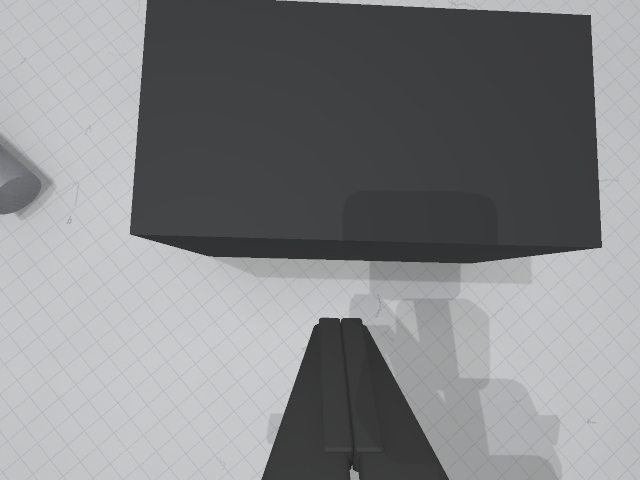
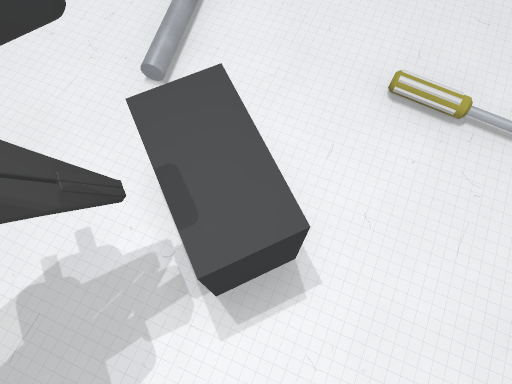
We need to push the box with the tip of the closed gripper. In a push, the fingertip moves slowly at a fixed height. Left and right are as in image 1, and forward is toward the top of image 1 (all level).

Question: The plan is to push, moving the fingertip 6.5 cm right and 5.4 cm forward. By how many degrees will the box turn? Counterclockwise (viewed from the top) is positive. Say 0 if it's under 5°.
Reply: 24

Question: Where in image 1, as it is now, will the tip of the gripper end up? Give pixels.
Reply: [553, 145]
